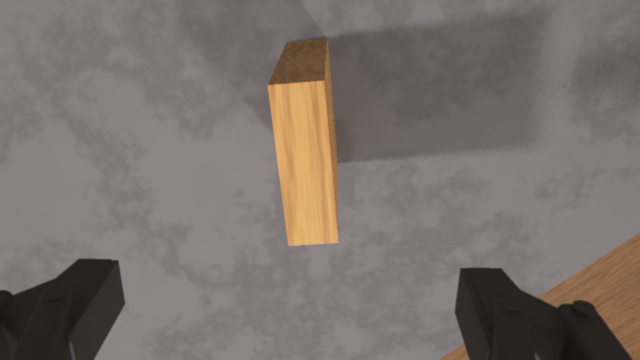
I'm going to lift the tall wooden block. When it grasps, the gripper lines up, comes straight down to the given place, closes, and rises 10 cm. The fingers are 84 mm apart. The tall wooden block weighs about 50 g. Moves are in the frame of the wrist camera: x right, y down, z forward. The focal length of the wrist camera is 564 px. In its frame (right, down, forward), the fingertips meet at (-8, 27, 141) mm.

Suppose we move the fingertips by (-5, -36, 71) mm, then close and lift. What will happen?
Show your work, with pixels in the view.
Open fingertips: (175, 151) and (398, 155)
Their height above the table: 56 mm
Way in: clear.
The fingers overlap it by 20 mm from their tips.
Width at the pads: 21 mm
Once gripped, the pads press on it head-on.
Weight: about 50 g
Center of mass: (309, 132), 3 mm horizontally from the middle of where it's gripped
The pads can hold that.
Answer: It's held firmly, and lifts cleanly.

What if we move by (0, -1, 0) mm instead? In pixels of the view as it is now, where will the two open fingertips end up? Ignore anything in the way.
(122, 277) and (456, 284)

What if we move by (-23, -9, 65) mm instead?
(122, 226) and (350, 231)
